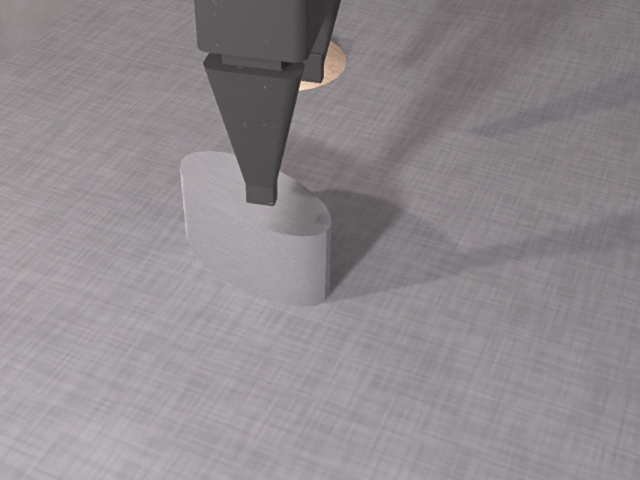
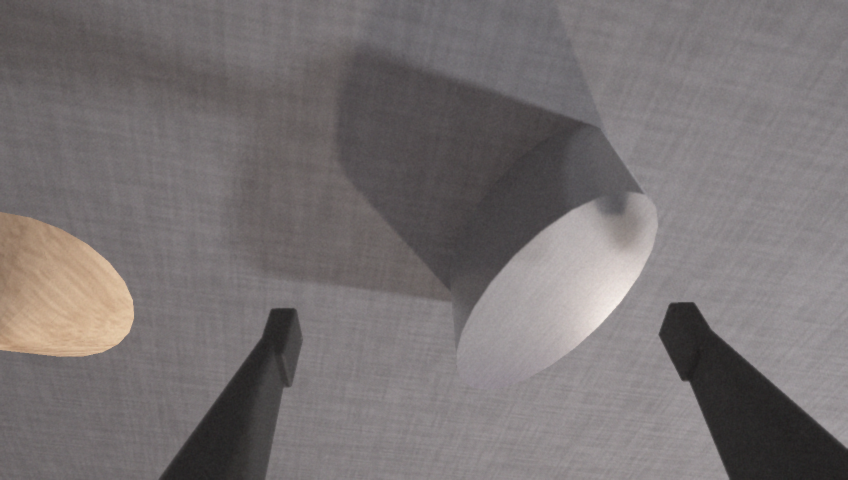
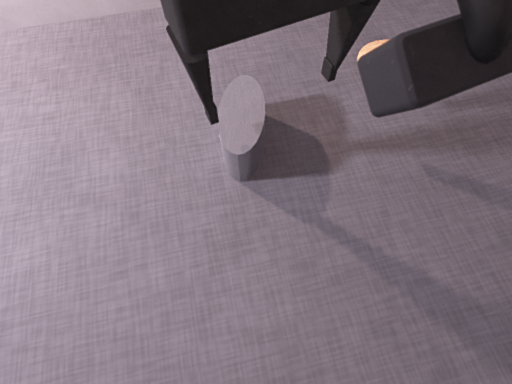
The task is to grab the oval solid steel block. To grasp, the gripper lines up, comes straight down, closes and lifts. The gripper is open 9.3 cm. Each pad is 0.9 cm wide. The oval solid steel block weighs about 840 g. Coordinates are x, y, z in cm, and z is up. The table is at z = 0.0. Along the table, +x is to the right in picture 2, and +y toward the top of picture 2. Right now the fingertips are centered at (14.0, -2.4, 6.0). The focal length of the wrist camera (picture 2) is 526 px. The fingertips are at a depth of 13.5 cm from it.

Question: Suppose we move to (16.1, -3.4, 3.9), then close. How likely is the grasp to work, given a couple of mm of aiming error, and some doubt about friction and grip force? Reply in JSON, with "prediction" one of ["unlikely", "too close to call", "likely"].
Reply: {"prediction": "too close to call"}

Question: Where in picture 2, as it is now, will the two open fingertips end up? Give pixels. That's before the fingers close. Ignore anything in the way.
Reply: (386, 300) and (695, 295)

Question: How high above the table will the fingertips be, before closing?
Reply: 3.9 cm

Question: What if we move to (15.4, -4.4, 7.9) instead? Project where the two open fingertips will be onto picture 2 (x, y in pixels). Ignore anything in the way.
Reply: (352, 437) and (726, 432)

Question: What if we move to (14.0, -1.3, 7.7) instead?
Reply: (278, 346) and (706, 340)
